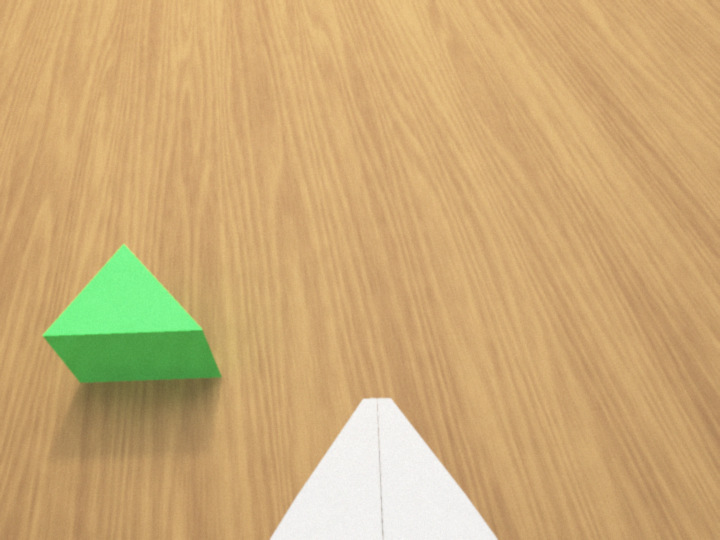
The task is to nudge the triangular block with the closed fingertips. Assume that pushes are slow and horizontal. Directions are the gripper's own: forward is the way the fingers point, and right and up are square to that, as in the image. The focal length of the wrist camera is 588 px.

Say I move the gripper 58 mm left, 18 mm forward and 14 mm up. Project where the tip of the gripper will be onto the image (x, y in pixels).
[167, 334]

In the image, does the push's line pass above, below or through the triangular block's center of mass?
Through it

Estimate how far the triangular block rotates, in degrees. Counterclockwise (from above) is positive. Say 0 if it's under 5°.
0

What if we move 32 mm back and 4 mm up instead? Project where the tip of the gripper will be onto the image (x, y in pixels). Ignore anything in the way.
[379, 458]

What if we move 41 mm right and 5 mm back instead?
[544, 414]
